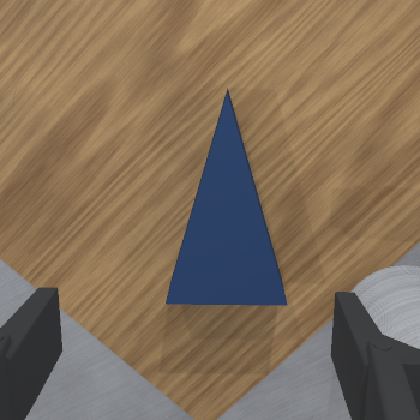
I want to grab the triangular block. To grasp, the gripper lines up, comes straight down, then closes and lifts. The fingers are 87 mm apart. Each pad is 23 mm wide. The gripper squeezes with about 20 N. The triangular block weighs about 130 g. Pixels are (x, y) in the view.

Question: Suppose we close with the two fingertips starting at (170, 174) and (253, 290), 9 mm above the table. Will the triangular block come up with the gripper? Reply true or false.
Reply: false
